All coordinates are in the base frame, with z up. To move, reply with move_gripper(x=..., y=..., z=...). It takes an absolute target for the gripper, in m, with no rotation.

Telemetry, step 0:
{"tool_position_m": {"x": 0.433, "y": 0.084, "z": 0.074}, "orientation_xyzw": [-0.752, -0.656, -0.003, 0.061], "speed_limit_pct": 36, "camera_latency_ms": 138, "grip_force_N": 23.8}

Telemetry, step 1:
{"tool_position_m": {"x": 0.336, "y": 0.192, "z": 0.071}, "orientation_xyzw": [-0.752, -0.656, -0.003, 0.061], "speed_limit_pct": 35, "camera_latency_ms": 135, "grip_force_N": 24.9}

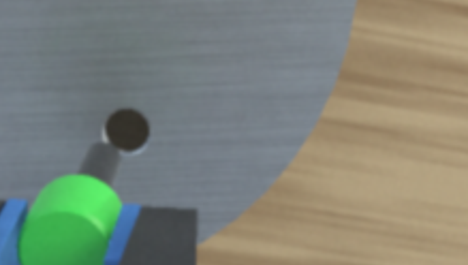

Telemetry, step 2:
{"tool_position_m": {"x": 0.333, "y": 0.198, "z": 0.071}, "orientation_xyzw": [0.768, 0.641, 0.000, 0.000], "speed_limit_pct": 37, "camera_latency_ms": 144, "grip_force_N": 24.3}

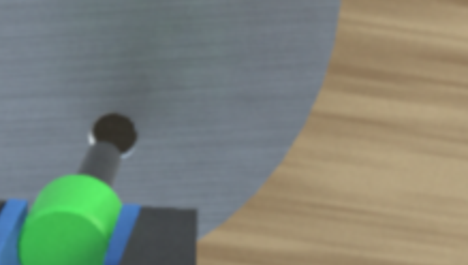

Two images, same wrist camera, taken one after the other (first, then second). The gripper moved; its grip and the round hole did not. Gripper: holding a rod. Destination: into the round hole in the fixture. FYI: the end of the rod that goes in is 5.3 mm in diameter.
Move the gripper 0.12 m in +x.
move_gripper(x=0.453, y=0.198, z=0.071)
